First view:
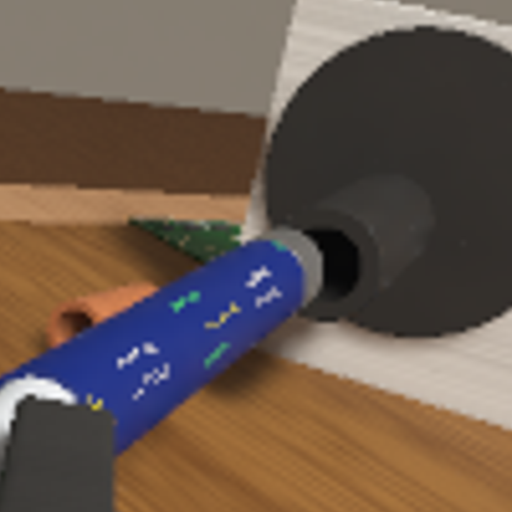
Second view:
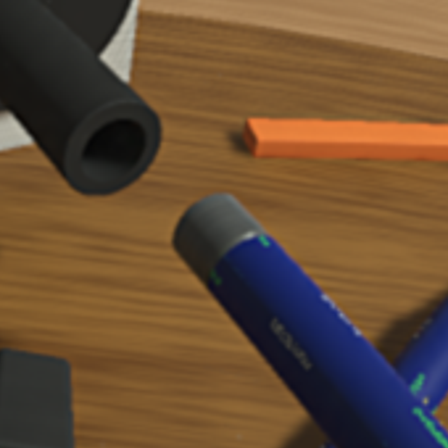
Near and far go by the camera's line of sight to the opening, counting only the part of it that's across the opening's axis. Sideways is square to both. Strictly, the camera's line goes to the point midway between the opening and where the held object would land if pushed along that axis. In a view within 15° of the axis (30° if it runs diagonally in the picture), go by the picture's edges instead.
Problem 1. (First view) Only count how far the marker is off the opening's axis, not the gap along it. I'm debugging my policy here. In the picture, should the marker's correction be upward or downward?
Downward

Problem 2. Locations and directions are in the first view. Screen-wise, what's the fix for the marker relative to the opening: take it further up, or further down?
Take it further down on the screen.
